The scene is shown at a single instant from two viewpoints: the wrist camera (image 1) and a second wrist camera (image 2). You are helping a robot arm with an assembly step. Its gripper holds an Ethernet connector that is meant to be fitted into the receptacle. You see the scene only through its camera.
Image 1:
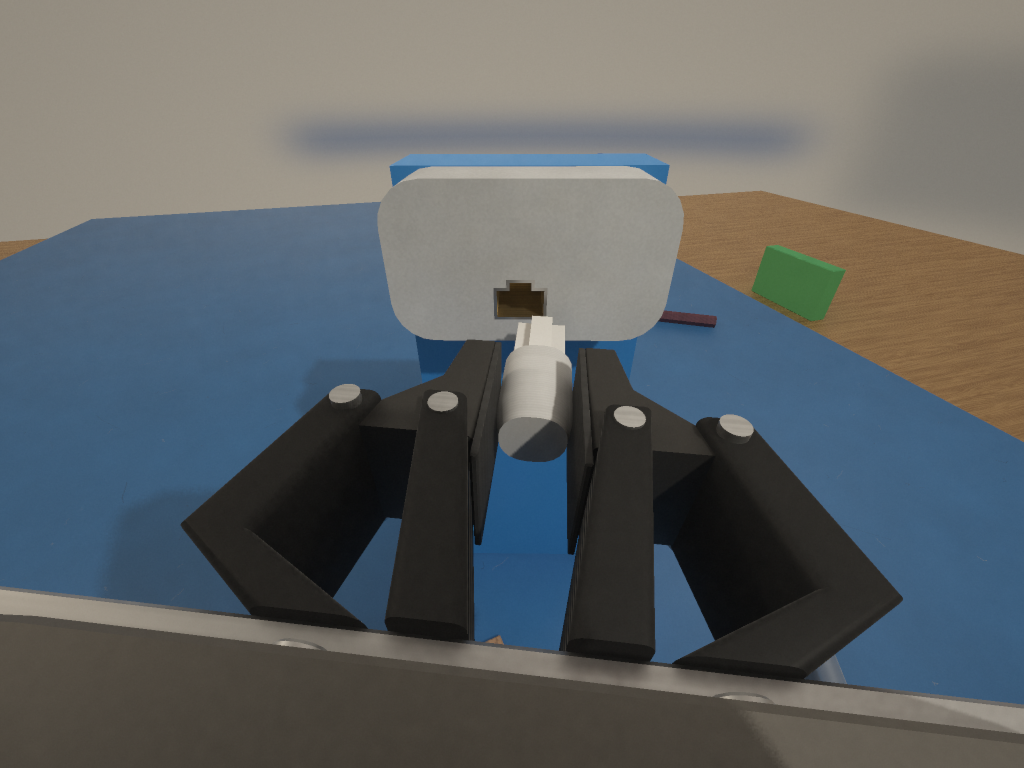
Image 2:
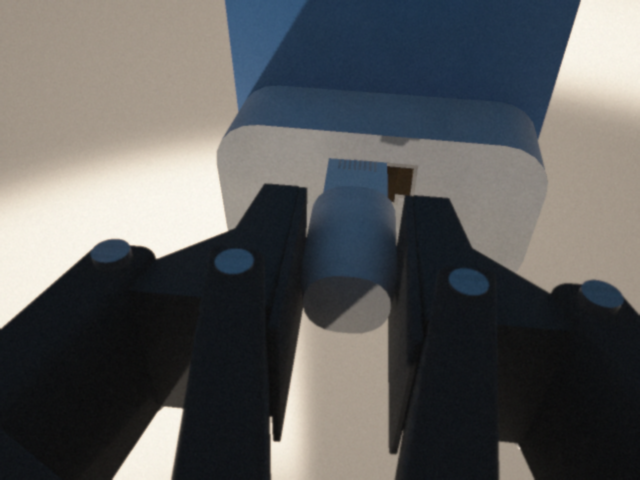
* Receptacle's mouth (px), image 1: (520, 304)
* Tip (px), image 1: (540, 334)
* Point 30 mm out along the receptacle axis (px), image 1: (520, 365)
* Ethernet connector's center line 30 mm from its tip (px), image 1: (534, 413)
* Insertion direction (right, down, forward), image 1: [0.01, -0.57, 0.82]
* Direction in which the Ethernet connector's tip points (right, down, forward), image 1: [0.10, -0.62, 0.78]
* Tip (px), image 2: (356, 173)
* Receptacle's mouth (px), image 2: (383, 179)
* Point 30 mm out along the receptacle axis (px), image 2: (368, 277)
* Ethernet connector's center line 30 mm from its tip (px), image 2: (348, 272)
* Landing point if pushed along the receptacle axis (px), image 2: (360, 156)
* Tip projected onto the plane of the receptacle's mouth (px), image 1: (539, 323)
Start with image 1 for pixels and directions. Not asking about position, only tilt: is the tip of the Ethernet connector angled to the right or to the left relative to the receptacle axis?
Right
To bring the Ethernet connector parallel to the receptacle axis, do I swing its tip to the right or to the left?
Left
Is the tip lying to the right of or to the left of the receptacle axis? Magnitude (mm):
Right, 4.9 mm
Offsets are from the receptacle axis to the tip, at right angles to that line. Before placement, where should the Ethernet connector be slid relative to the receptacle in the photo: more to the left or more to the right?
It should be slid more to the left.
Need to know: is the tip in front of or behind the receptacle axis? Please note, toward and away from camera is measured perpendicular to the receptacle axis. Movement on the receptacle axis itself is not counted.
Behind
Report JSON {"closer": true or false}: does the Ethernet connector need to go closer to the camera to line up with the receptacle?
{"closer": true}
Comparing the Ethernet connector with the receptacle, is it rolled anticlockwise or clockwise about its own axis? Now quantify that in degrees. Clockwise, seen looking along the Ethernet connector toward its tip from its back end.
Clockwise, 2°
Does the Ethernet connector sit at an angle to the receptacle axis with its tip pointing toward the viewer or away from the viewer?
Toward
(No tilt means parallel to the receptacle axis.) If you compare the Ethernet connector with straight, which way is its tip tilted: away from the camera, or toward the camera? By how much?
Toward the camera, 3 degrees
